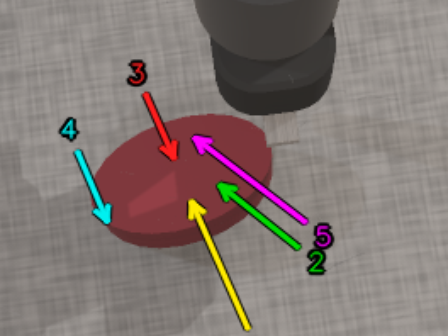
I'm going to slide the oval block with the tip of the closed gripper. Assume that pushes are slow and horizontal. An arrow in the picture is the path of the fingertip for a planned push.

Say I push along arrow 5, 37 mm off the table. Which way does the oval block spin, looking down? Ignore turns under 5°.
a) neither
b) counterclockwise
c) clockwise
b

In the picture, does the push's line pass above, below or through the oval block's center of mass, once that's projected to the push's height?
Above it

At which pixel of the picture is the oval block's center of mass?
(184, 182)

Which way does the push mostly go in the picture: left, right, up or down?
left

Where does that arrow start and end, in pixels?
From (305, 221) to (195, 138)
